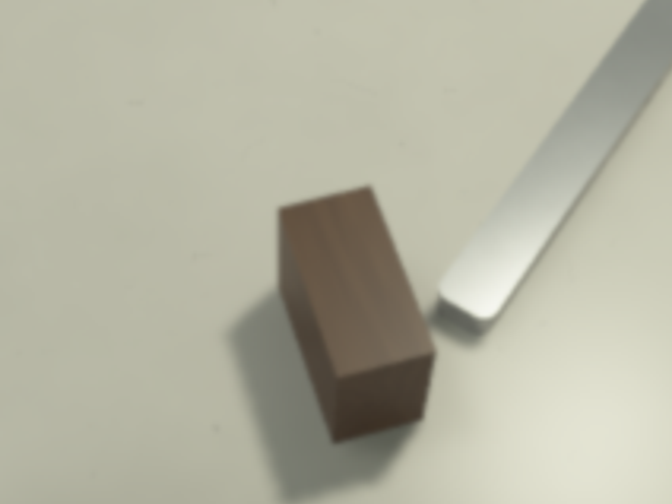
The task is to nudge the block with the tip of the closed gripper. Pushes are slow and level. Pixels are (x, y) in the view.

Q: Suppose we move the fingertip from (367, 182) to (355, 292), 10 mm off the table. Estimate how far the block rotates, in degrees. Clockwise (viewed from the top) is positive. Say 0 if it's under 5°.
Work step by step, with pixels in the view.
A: In the view, it goes mostly down.
The center of mass is at (351, 315). Projected to the push's height, it's at (349, 338).
The push's line passes through the center of mass.
Pushing down, through the center of mass, slides it with almost no turn.
Answer: 0
